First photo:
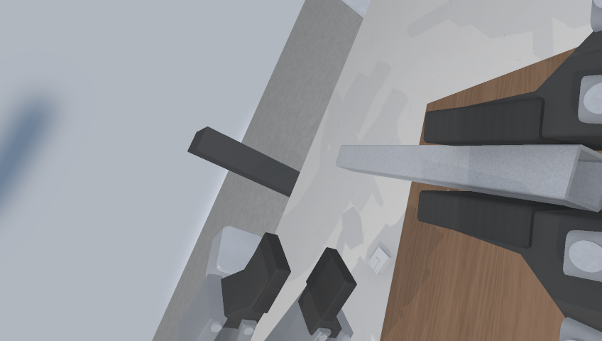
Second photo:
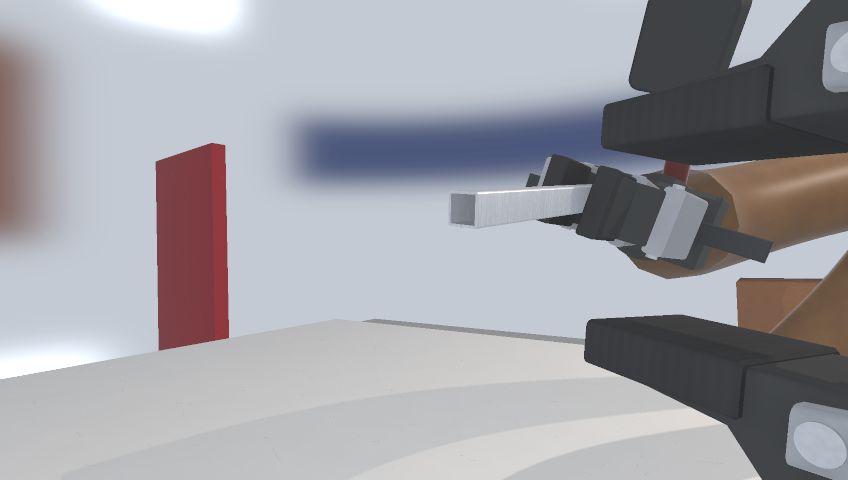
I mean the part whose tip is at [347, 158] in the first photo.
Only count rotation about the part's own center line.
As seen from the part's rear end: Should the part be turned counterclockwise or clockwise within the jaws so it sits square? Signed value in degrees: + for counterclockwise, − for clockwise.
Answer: 13
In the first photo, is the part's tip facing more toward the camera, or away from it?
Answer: Away
